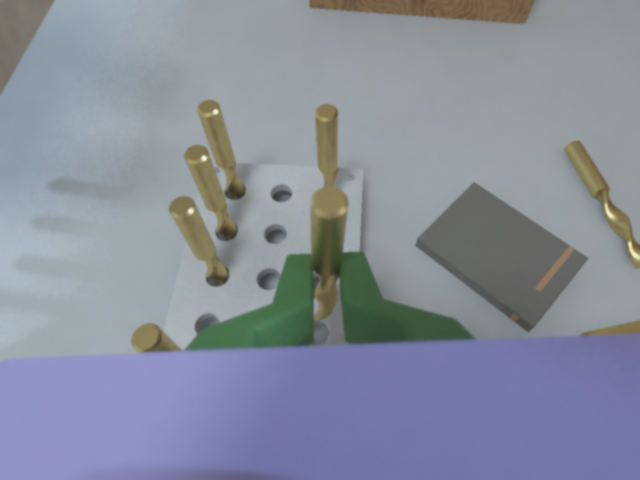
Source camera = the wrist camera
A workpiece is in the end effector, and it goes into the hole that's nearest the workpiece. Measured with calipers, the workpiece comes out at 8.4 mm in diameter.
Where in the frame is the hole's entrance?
[316, 332]

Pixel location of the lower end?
[323, 313]

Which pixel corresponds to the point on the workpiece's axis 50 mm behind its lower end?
[327, 242]

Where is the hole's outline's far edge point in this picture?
[315, 320]

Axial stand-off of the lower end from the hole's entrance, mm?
20.0 mm

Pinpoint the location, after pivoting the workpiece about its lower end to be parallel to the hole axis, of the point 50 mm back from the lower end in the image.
[319, 242]

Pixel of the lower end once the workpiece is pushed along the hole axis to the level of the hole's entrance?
[324, 331]

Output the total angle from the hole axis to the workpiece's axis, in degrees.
2°
